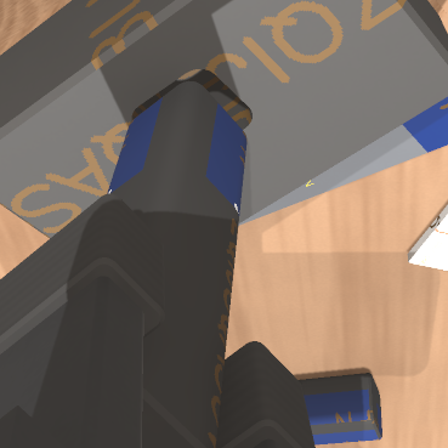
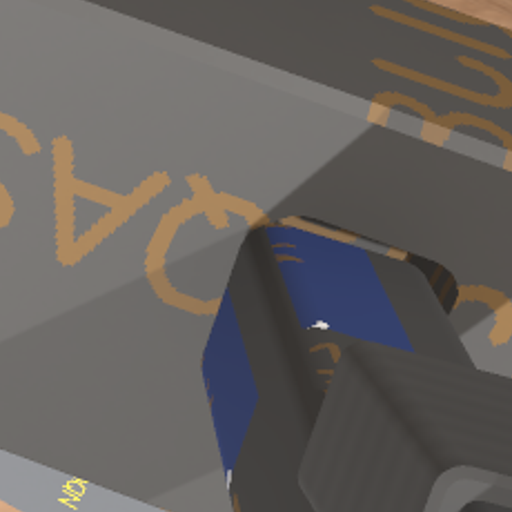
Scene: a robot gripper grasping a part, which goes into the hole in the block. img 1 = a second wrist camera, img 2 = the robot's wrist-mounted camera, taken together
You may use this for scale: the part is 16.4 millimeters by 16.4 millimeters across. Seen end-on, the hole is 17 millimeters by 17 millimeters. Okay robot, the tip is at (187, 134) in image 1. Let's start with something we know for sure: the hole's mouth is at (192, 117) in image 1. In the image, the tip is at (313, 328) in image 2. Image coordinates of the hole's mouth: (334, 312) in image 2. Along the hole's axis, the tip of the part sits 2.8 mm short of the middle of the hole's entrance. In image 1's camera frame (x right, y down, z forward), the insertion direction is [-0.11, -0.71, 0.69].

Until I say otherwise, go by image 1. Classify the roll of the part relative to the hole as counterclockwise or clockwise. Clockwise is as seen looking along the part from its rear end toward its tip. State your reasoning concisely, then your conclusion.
Across its tip, its midline runs from (158, 103) to (215, 165)
Matched to the hole, that would run from (160, 101) to (214, 166)
So it's rolled about 3° counterclockwise
Answer: counterclockwise
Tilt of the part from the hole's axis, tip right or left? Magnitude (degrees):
right, 10 degrees
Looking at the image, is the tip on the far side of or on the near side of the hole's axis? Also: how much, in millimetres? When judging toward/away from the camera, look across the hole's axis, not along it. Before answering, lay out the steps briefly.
Image 1: tip at (187, 134), hole at (192, 117)
Image 2: tip at (313, 328), hole at (334, 312)
Let g be the gap along the axis, d the offset away from image 1's camera, and s the offset to the right in image 1
s ≈ -1.4 mm
In image 1 it looks 2.7 mm out along the axis: 0.67 g + 0.75 d = 2.7
In image 2 it looks -1.7 mm across the axis (right is positive): -0.79 d + 0.61 s = -1.7
Solving: g = 2.8 mm, d = 1.1 mm
Answer: far side, 1.1 mm
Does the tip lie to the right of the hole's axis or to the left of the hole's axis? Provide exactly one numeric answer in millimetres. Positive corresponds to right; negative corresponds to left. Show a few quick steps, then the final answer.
Tip at (187, 134), hole at (192, 117)
Gap along the axis ≈ 2.8 mm
Pushed straight in, it lands at (185, 123)
Its miss has a component of 7.9 px left
Scale that way ≈ 5.77 px/mm
Offset = 7.9 / 5.77 = 1.4 mm
Answer: -1.4
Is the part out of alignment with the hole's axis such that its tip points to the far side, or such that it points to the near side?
far side
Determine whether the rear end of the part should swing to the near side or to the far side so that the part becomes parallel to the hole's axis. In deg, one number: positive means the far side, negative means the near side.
+17
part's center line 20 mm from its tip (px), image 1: (175, 191)
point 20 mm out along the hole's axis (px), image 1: (208, 199)
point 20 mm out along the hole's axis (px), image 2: (335, 469)
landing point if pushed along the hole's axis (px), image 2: (313, 307)
